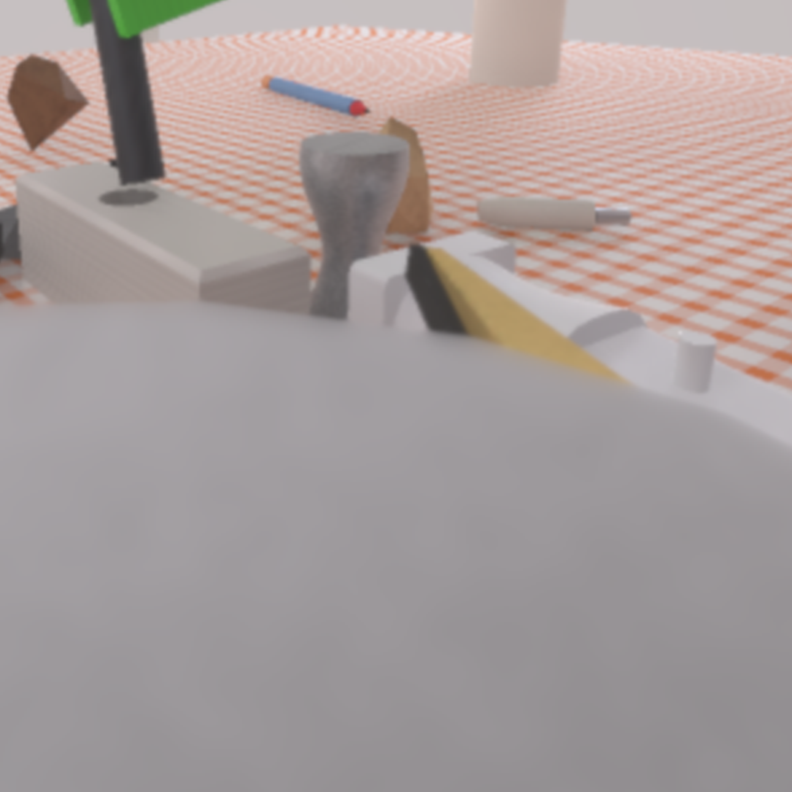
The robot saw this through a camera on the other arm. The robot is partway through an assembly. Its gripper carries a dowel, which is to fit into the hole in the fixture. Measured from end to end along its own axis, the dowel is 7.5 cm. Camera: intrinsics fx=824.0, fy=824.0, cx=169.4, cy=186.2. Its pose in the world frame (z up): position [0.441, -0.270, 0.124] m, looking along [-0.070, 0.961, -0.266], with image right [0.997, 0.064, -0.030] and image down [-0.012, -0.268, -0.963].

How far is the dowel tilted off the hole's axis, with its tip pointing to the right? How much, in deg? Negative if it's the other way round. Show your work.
Tip at (143, 181)
30 mm back along its center line: (123, 65)
If it were straight, that would be at (138, 62)
The difference has a component of 15.1 px to the left
At about 4.01 px/mm, that's 15.1 / 4.01 = 3.8 mm
Its tail end leans asin(3.8 / 30) = 7° that way, so its tip points to the right
Answer: 7

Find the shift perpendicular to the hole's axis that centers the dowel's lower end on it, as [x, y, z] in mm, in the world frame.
[-3.6, -3.2, 0.0]

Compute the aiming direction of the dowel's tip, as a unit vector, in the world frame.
[0.16, -0.31, -0.94]

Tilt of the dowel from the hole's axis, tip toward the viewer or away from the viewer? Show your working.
If it were straight, the dowel would be seen about 75° from end-on
It's seen about 94° from end-on
Its tail end leans 94 - 75 = 19° away from the viewer, so its tip points toward the viewer
Answer: toward

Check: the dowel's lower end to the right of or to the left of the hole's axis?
right
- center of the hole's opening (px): (128, 197)
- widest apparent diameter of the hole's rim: 60 px
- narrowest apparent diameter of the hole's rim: 17 px
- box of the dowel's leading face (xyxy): [120, 177, 166, 185]
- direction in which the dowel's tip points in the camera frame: [0.17, 0.98, -0.06]
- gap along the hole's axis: 3.2 mm
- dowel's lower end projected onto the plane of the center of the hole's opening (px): (143, 193)
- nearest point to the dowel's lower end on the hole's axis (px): (127, 184)
